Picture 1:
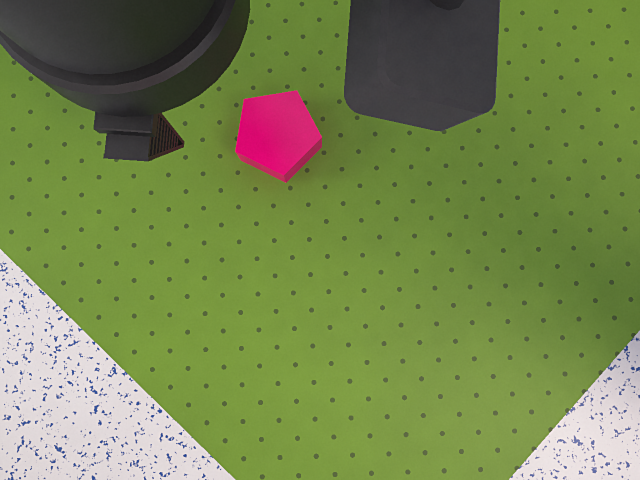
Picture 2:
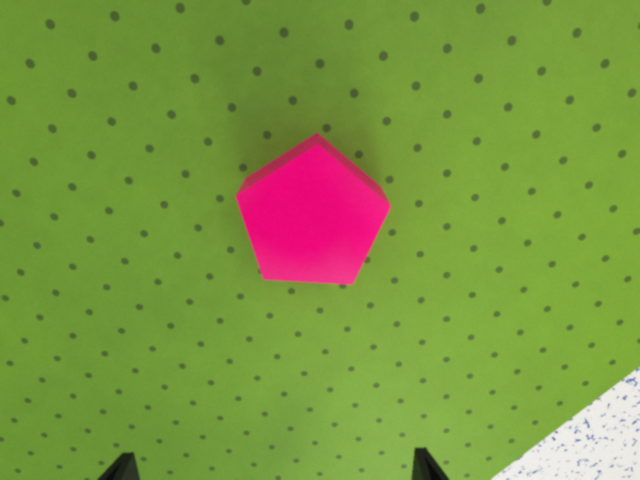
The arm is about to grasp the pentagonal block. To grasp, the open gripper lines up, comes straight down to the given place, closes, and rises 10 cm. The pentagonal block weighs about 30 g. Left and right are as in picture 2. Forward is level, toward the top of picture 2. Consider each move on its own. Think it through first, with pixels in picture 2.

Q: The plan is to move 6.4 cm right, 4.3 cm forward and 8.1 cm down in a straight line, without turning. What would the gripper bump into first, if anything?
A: Path of the gripper's tip: (275, 468) to (461, 193)
Height above the table: 7.6 cm to -0.4 cm
After 7.6 cm, a finger hits the pentagonal block at (311, 274).
Answer: The pentagonal block

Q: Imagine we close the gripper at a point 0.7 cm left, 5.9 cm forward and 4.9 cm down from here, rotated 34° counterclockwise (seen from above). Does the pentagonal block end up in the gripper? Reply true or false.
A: Open fingertips: (172, 233) and (351, 108)
Their height above the table: 2.7 cm
Way in: clear.
Between the pads: nothing. They close 0.5 cm short of it.
Answer: false
